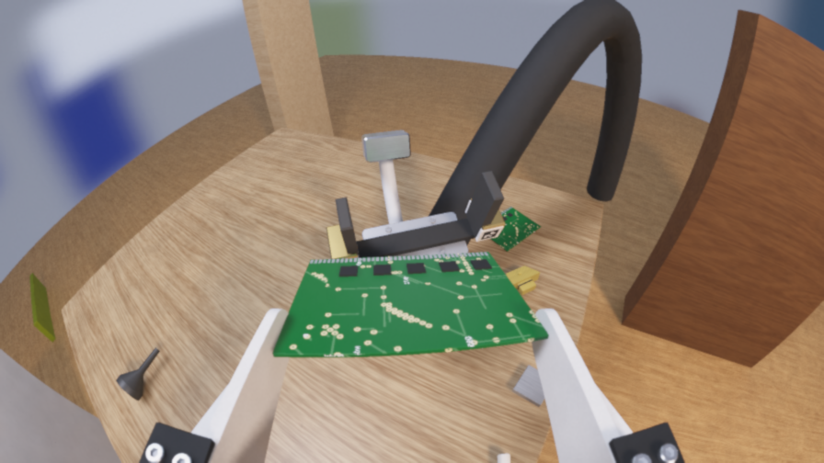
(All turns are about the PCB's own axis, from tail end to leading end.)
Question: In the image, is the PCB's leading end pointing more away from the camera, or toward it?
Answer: away
